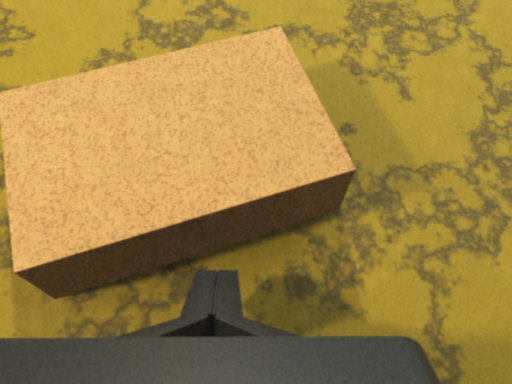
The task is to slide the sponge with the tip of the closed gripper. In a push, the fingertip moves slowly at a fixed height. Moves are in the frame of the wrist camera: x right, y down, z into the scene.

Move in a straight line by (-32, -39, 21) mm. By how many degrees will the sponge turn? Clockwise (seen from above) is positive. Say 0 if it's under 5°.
27

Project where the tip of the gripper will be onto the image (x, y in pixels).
(132, 165)

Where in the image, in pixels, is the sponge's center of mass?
(175, 153)

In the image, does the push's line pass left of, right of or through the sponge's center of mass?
Left of it
